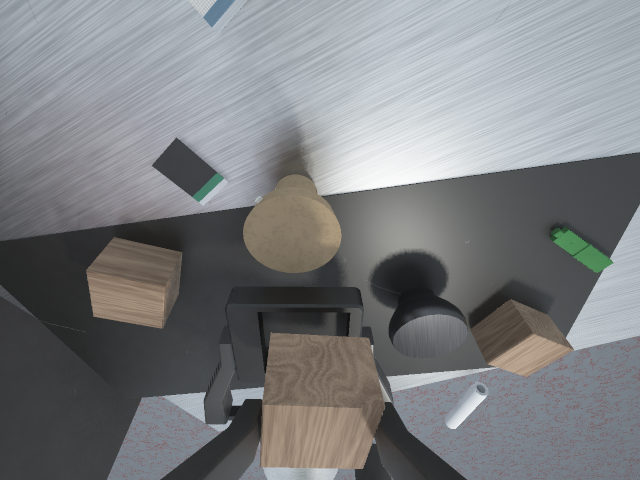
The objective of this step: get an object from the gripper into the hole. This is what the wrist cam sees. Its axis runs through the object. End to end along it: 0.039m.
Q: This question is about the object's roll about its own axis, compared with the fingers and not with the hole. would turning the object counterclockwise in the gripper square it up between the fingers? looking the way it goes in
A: yes
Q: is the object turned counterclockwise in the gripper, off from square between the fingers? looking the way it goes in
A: no
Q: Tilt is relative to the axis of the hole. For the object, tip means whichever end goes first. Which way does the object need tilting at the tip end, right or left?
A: Right
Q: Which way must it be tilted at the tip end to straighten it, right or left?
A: right
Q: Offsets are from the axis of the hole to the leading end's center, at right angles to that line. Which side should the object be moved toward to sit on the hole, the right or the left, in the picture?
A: left
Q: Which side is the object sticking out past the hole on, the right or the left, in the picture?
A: right
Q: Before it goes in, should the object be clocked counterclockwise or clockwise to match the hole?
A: counterclockwise
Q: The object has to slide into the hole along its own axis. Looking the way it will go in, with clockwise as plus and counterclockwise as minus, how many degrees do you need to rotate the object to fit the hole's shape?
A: -6°
